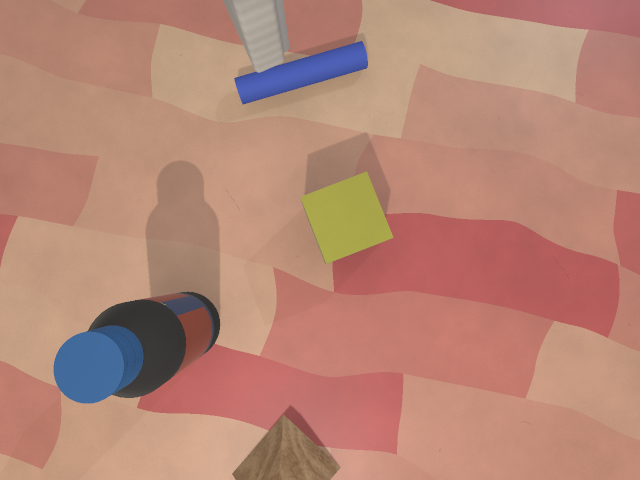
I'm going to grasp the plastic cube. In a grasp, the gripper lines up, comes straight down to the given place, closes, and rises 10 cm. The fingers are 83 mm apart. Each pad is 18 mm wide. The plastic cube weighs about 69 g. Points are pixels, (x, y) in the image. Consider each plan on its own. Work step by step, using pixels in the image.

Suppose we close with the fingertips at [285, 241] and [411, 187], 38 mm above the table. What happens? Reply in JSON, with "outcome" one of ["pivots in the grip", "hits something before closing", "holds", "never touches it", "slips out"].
Way in: clear.
The fingers overlap it by 4 mm from their tips.
Width at the pads: 42 mm
Once gripped, the pads press on it head-on.
Weight: about 69 g
Center of mass: [344, 221], 2 mm horizontally from the middle of where it's gripped
The pads can hold that.
Answer: {"outcome": "holds"}

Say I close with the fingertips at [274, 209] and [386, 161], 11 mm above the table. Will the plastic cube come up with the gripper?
Way in: clear.
The fingers overlap it by 32 mm from their tips.
Width at the pads: 42 mm
Once gripped, the pads press on it head-on.
Weight: about 69 g
Center of mass: [344, 221], 21 mm horizontally from the middle of where it's gripped
The pads can hold that.
Answer: Yes

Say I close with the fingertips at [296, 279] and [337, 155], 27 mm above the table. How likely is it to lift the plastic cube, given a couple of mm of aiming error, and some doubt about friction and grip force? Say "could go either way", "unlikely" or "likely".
Way in: clear.
The fingers overlap it by 16 mm from their tips.
They meet a corner or a slope.
That's too steep for friction to hold.
Answer: unlikely

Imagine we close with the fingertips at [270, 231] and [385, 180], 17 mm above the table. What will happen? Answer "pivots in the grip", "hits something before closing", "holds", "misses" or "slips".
Way in: clear.
The fingers overlap it by 25 mm from their tips.
Width at the pads: 42 mm
Once gripped, the pads press on it head-on.
Weight: about 69 g
Center of mass: [344, 221], 17 mm horizontally from the middle of where it's gripped
The pads can hold that.
Answer: holds

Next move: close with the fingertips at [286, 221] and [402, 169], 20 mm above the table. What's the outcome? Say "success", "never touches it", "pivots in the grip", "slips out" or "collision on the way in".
Way in: clear.
The fingers overlap it by 23 mm from their tips.
Width at the pads: 43 mm
Once gripped, the pads press on it head-on.
Weight: about 69 g
Center of mass: [344, 221], 17 mm horizontally from the middle of where it's gripped
The pads can hold that.
Answer: success

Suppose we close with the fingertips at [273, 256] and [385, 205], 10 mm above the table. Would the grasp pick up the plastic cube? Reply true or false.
Way in: clear.
The fingers overlap it by 33 mm from their tips.
Width at the pads: 42 mm
Once gripped, the pads press on it head-on.
Weight: about 69 g
Center of mass: [344, 221], 1 mm horizontally from the middle of where it's gripped
The pads can hold that.
Answer: true
